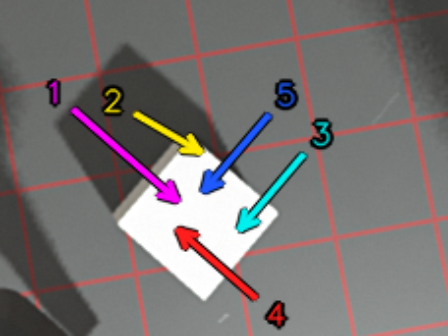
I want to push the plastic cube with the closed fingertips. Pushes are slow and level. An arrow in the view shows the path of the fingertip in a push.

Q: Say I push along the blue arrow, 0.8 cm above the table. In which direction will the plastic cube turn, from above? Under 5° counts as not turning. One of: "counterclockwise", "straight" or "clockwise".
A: straight
